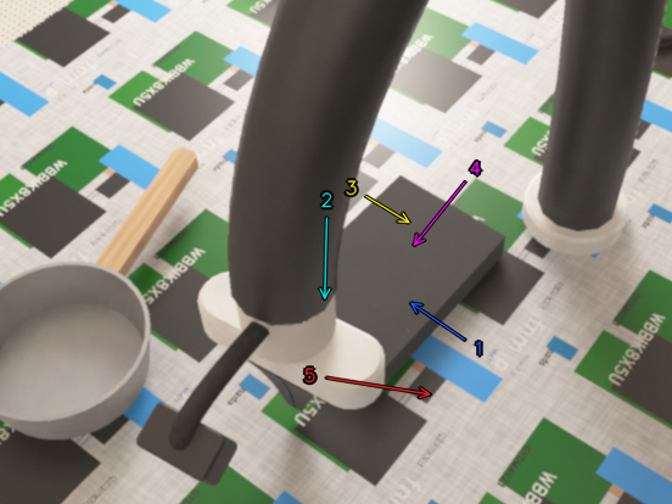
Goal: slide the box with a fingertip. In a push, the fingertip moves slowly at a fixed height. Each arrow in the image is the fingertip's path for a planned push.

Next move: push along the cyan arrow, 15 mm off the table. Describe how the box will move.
It slides, and turns counterclockwise by about 20° (seen from above).
